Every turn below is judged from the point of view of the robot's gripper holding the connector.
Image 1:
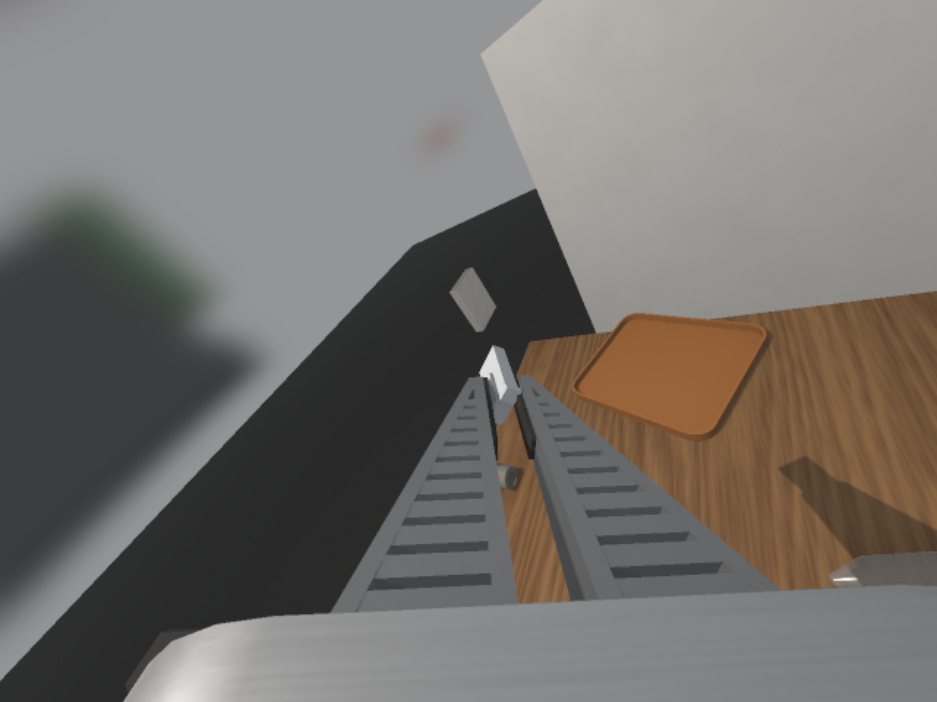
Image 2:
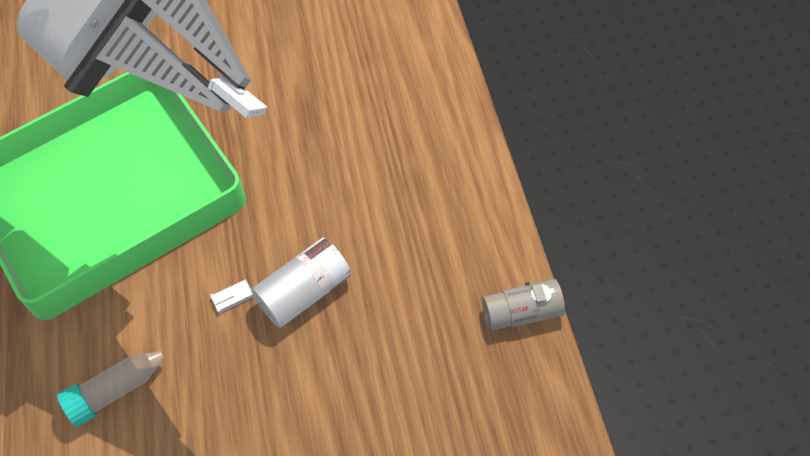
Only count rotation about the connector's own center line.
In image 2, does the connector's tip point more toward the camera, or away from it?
toward

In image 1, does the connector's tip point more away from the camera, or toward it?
away

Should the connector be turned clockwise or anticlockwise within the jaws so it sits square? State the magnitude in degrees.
anticlockwise, 23°
